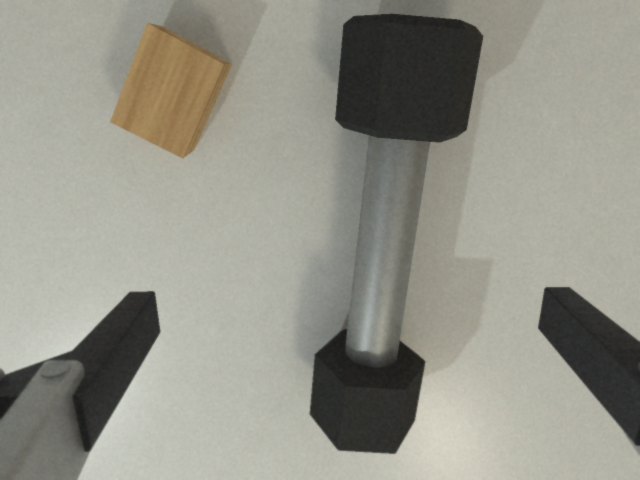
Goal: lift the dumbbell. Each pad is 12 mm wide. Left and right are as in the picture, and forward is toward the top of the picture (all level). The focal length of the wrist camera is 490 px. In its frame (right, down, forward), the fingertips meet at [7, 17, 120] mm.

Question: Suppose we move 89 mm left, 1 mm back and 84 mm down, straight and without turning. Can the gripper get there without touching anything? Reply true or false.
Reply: true
